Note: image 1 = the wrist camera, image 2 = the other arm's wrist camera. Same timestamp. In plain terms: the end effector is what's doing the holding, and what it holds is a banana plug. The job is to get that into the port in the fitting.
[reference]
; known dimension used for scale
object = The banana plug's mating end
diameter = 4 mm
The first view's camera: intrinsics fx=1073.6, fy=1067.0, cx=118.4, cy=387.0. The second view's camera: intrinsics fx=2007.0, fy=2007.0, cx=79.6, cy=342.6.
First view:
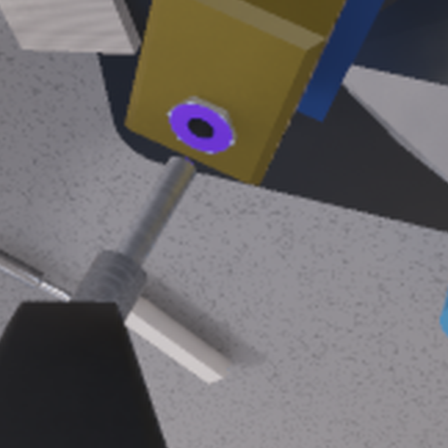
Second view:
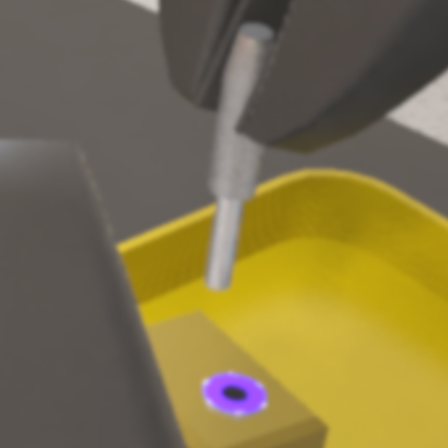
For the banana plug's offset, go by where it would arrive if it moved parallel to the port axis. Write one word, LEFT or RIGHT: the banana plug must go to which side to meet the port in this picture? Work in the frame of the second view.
RIGHT
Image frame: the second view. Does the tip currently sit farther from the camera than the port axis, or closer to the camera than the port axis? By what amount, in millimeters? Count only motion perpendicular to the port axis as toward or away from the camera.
farther, 8.0 mm
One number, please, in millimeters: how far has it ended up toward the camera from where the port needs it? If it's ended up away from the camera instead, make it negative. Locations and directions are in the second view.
-8.0 mm
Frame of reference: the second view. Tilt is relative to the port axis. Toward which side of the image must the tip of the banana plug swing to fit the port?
Left
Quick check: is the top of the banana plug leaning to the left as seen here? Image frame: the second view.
Yes.
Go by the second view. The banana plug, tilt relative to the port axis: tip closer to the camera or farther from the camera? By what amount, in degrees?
farther, 2 degrees
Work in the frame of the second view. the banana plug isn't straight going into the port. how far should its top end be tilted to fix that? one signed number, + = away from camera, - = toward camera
+2°
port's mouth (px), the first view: (200, 128)
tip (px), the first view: (184, 164)
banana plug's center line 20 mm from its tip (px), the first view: (114, 281)
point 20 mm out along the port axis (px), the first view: (145, 234)
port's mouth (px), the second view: (234, 393)
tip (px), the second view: (217, 285)
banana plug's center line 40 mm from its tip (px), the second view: (252, 56)
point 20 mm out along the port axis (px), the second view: (256, 287)
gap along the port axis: 13.8 mm
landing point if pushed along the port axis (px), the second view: (203, 356)
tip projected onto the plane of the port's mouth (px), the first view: (223, 89)
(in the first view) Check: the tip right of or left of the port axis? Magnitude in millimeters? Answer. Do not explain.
right, 0.3 mm
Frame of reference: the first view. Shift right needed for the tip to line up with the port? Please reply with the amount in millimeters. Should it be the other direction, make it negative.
-0.3
